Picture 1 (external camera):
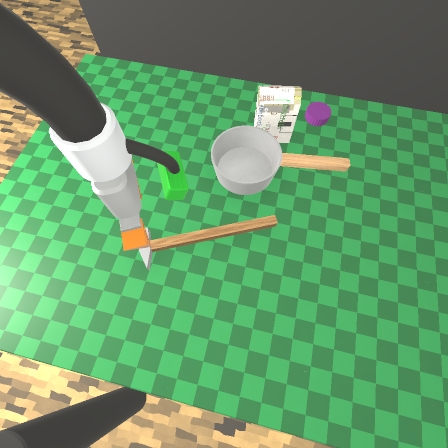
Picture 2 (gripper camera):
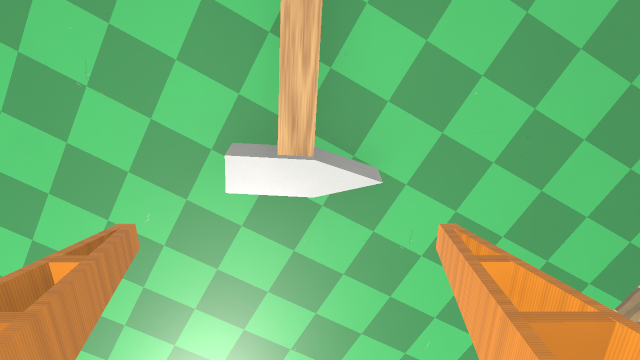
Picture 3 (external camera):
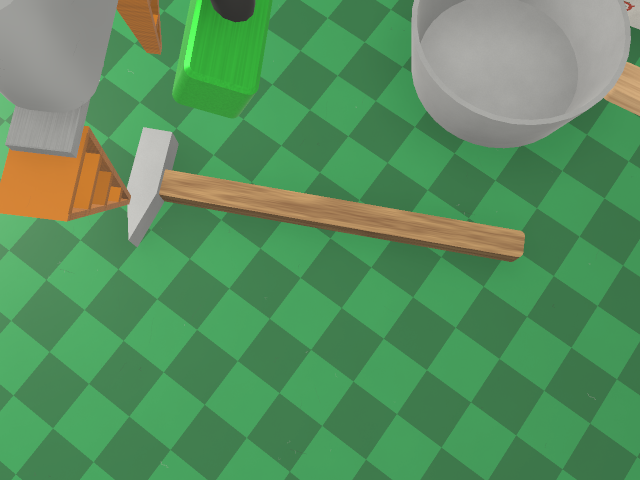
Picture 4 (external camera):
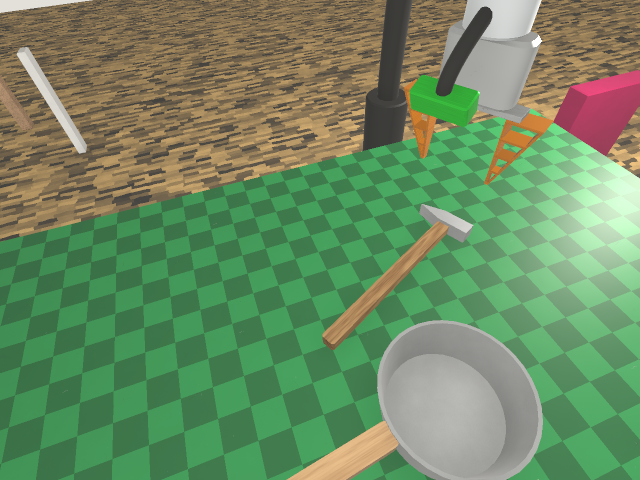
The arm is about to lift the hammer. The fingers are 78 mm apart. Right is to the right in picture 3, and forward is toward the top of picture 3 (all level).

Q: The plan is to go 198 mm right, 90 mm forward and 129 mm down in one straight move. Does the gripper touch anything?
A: Yes
